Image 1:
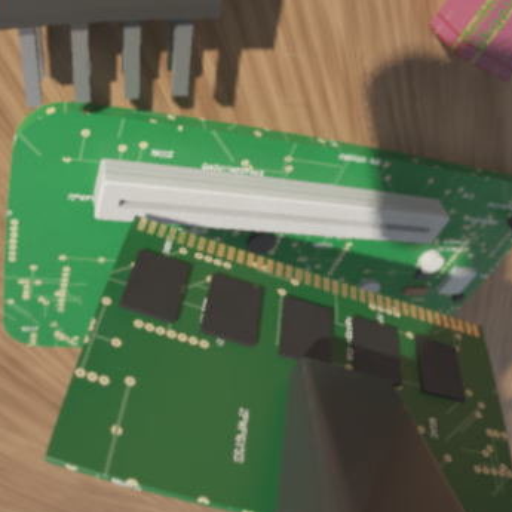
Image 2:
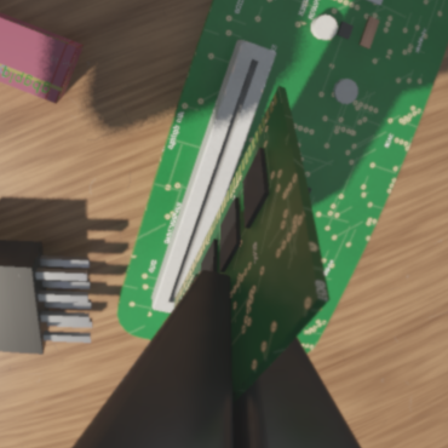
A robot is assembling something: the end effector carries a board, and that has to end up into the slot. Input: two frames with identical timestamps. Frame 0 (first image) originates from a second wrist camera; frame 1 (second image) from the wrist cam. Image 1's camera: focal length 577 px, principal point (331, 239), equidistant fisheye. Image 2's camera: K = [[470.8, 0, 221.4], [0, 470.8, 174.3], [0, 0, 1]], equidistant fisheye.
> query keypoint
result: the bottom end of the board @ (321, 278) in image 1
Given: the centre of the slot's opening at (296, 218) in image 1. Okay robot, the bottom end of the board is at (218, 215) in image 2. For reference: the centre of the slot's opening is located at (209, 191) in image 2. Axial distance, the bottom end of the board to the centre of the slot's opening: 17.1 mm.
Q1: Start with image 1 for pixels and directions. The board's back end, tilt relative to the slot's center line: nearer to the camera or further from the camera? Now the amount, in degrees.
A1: Nearer, 16 degrees

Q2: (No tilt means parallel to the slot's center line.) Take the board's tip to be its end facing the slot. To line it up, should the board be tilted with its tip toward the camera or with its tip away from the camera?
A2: Tilt it 16° with its tip toward the camera.

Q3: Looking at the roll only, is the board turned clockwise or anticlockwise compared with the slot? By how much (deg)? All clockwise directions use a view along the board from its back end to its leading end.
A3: Anticlockwise, 1 degree

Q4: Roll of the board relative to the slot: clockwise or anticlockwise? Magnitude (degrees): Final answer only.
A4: Anticlockwise, 1 degree

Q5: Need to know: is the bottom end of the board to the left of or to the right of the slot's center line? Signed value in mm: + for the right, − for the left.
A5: 0.1

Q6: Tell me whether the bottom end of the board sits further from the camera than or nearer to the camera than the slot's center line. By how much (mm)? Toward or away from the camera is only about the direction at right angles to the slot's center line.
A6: 0.0 mm
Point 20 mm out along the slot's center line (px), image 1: (324, 289)
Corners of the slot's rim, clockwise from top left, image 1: (126, 200), (427, 227), (424, 232), (124, 207)
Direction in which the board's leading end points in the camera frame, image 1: [0.00, -0.63, 0.77]
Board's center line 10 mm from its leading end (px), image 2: (218, 244)
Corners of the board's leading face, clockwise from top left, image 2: (275, 91), (282, 94), (180, 297), (175, 296)
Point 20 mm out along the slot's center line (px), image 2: (220, 220)
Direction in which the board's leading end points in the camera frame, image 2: [0.00, -0.63, 0.77]
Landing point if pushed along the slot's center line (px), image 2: (209, 191)
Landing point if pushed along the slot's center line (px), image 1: (296, 218)

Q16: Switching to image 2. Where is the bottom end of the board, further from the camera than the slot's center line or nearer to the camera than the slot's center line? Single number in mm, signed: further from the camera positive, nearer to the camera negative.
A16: -0.1

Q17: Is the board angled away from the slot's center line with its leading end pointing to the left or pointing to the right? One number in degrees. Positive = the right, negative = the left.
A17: 15
